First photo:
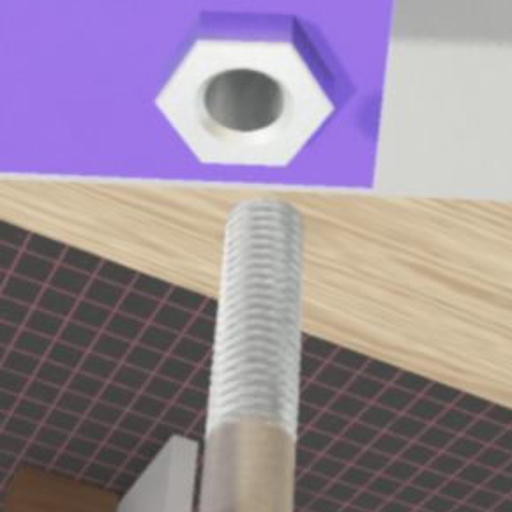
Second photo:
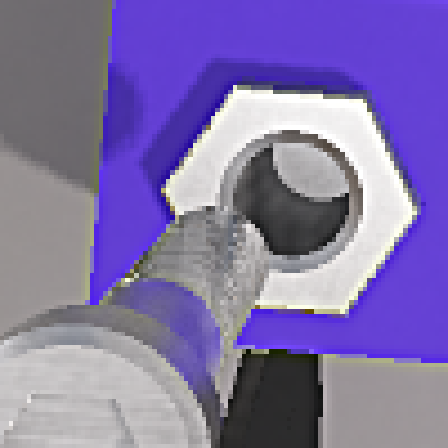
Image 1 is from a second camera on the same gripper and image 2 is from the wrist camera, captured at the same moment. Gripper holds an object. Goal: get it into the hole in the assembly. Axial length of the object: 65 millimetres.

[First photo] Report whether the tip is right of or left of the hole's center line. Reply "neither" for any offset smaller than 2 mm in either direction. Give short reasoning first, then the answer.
Tip at [266, 223], hole at [243, 107]
Gap along the axis ≈ 24.5 mm
Pushed straight in, it lands at [274, 97]
Its miss has a component of 30.1 px right
Scale that way ≈ 7.23 px/mm
Offset = 30.1 / 7.23 = 4.2 mm
Answer: right
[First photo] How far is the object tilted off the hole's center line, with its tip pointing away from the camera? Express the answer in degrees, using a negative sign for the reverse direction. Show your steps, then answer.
Tip at [266, 223]
30 mm back along its center line: [252, 414]
If it were straight, that would be at [252, 414]
The difference has a component of 0.0 px closer to the camera
At about 5.44 px/mm, that's 0.0 / 5.44 = 0.0 mm
Its tail end leans asin(0.0 / 30) = 0° that way
Answer: 0
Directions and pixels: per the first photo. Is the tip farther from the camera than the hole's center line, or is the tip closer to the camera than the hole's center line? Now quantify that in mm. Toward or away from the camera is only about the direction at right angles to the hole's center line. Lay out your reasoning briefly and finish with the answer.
Tip at [266, 223], hole at [243, 107]
Gap along the axis ≈ 24.5 mm
Pushed straight in, it lands at [274, 97]
Its miss has a component of 12.5 px closer to the camera
Scale that way ≈ 5.64 px/mm
Offset = 12.5 / 5.64 = 2.2 mm
Answer: closer, 2.2 mm
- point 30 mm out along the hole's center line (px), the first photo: [229, 264]
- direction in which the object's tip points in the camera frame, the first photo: [0.07, -0.75, 0.65]
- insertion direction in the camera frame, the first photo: [0.07, -0.75, 0.65]
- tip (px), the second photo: [213, 262]
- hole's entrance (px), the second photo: [290, 201]
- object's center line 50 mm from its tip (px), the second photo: [113, 402]
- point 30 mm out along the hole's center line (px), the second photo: [258, 254]
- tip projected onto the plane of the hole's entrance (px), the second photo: [244, 218]
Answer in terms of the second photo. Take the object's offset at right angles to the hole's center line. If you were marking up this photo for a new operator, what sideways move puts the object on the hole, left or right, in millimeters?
Right, 4.4 mm
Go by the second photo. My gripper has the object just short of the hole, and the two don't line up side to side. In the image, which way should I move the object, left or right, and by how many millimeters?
Right, 4.4 mm
